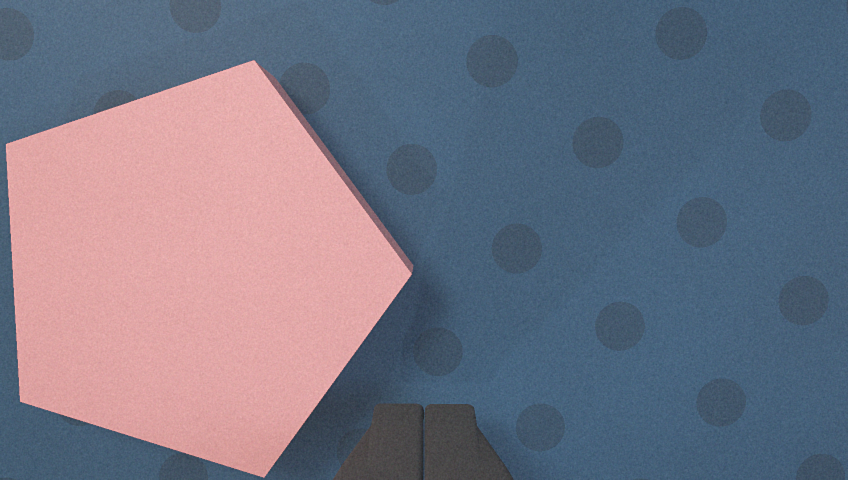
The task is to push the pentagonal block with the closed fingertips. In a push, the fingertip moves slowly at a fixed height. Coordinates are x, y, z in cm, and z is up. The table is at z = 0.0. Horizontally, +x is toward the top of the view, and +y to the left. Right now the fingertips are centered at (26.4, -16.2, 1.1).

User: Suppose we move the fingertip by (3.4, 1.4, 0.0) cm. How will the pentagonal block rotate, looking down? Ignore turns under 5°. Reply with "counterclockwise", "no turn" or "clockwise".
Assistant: counterclockwise

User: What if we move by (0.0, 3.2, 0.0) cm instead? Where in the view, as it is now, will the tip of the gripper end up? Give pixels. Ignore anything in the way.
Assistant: (273, 422)

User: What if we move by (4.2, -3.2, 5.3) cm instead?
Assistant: (714, 248)

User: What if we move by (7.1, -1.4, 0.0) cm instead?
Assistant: (492, 86)

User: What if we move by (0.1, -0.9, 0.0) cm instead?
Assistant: (466, 418)
